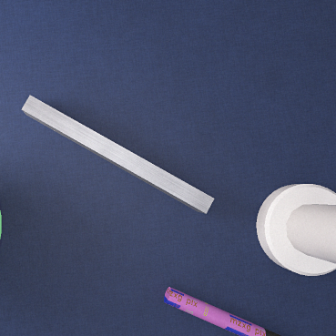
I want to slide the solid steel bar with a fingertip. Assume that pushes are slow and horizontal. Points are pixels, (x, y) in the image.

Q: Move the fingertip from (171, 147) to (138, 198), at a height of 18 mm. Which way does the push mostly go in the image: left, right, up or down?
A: down

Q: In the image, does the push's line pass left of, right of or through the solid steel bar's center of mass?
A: Right of it

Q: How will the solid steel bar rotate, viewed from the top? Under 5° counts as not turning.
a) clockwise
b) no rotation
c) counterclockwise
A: a
